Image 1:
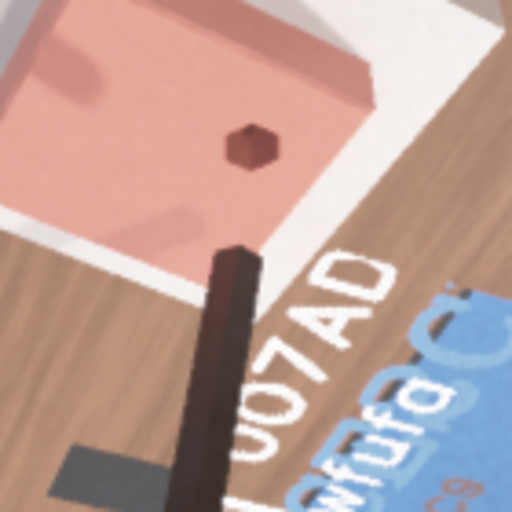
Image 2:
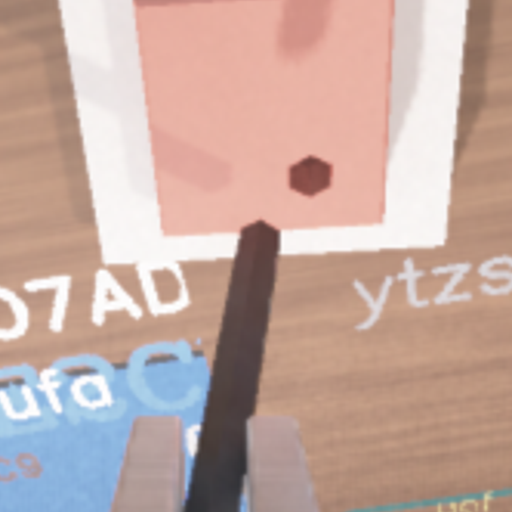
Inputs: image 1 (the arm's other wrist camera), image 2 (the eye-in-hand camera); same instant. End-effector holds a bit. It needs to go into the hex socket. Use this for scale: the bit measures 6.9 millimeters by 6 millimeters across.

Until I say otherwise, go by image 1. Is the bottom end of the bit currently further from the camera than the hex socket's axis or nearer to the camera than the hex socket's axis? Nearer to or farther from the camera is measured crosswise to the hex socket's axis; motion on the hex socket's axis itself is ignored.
Further
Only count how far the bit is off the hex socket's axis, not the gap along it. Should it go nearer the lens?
Yes
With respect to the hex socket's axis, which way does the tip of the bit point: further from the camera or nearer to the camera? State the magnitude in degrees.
2° nearer
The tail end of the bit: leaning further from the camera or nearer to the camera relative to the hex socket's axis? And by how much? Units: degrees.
2° further
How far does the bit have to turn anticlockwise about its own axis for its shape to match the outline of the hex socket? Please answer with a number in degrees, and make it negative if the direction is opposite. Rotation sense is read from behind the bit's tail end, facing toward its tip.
4
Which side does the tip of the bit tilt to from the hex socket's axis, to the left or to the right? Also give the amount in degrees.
8° right
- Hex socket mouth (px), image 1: [251, 147]
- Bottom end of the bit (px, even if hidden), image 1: [238, 261]
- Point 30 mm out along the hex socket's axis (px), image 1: [258, 330]
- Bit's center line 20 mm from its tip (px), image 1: [215, 392]
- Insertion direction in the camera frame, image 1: [0.02, -0.76, 0.65]
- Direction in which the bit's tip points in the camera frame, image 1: [0.17, -0.78, 0.60]
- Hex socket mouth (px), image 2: [310, 176]
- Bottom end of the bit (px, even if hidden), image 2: [260, 238]
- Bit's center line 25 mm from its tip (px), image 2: [242, 338]
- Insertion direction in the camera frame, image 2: [0.00, -0.76, 0.65]
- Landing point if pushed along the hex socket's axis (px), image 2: [258, 194]
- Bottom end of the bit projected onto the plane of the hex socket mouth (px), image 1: [236, 200]
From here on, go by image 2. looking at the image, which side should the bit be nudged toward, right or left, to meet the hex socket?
right
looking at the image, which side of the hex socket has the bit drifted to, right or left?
left
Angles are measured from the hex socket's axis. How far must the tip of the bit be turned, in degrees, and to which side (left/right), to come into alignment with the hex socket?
6 degrees, left
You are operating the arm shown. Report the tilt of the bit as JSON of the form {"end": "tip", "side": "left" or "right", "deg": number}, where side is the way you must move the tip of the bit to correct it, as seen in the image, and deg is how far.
{"end": "tip", "side": "left", "deg": 6}
